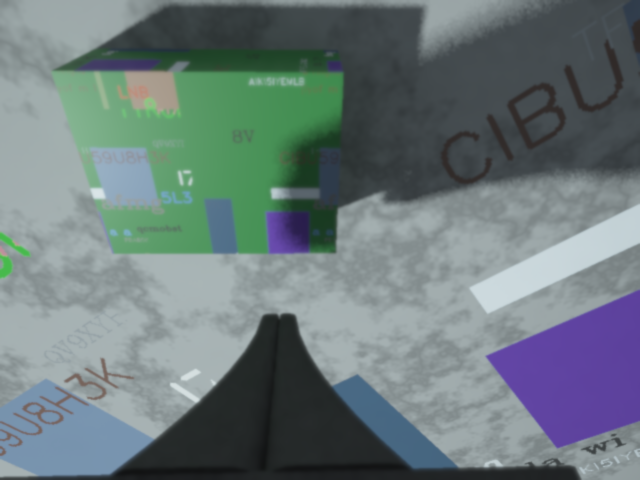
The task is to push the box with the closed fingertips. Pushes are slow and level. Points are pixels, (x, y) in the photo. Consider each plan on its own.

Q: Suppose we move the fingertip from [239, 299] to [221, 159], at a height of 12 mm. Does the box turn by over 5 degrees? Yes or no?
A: No

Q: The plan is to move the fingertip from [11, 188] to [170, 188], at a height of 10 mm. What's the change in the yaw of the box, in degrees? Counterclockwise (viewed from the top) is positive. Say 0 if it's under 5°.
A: 13

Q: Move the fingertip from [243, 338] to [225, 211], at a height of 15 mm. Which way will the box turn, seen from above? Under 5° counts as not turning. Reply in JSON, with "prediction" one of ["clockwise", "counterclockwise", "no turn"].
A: {"prediction": "no turn"}

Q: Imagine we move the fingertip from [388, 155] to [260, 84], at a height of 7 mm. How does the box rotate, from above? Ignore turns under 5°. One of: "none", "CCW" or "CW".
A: CCW
